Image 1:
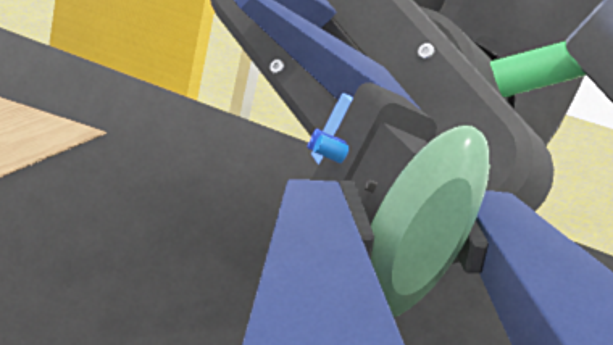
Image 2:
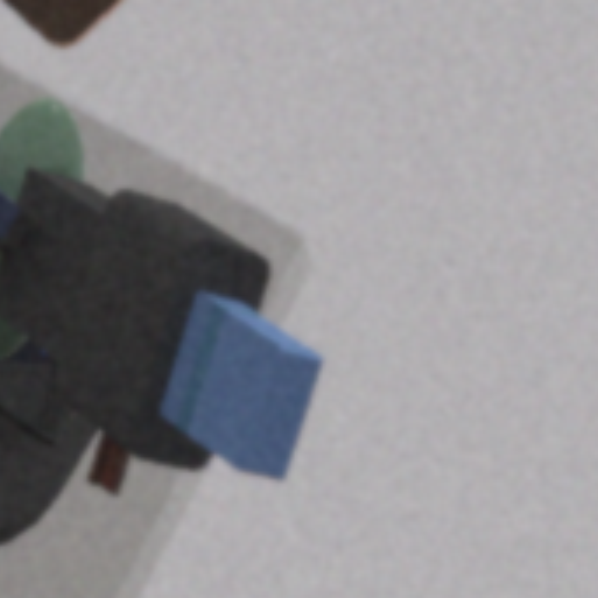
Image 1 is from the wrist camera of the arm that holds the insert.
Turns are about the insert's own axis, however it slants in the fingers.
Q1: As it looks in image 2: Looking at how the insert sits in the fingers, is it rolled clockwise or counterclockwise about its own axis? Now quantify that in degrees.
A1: Counterclockwise, 20°
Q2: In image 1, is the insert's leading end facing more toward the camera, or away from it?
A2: Away
